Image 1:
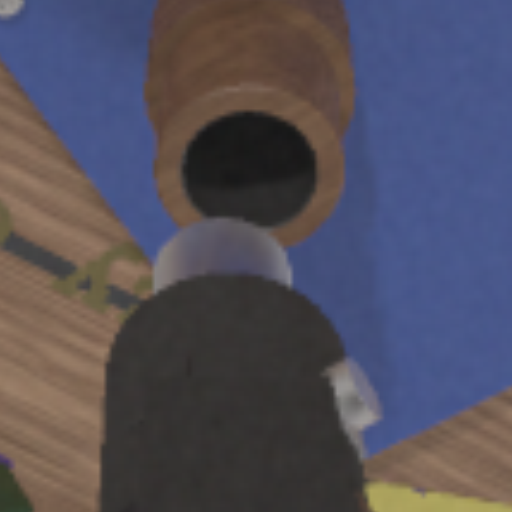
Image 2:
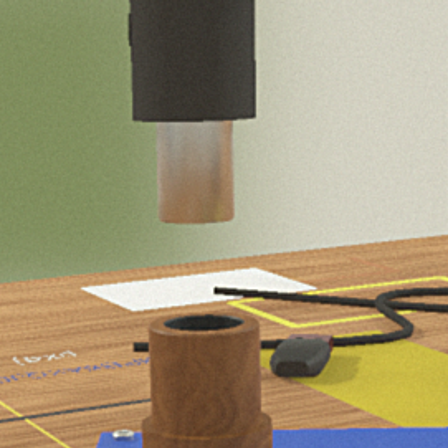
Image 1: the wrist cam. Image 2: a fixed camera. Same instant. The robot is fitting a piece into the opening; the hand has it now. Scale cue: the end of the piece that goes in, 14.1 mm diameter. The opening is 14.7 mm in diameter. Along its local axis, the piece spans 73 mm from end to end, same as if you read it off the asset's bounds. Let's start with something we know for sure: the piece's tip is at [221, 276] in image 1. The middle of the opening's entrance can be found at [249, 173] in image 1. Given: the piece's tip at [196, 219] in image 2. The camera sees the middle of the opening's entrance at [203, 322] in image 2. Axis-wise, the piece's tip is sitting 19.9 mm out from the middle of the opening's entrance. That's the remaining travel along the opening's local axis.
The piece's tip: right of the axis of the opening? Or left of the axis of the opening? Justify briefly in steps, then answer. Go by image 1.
Tip at [221, 276], opening at [249, 173]
Gap along the axis ≈ 19.9 mm
Pushed straight in, it lands at [224, 180]
Its miss has a component of 24.7 px left
Scale that way ≈ 9.08 px/mm
Offset = 24.7 / 9.08 = 2.7 mm
Answer: left
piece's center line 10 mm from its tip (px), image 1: [224, 329]
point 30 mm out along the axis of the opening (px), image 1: [248, 323]
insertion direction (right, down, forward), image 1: [0.04, -0.44, 0.90]
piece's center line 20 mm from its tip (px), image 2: [194, 109]
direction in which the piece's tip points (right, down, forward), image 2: [0.02, 0.98, 0.22]
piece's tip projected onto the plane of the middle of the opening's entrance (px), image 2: [199, 325]
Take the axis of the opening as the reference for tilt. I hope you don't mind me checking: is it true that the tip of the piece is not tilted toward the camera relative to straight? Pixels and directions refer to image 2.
No
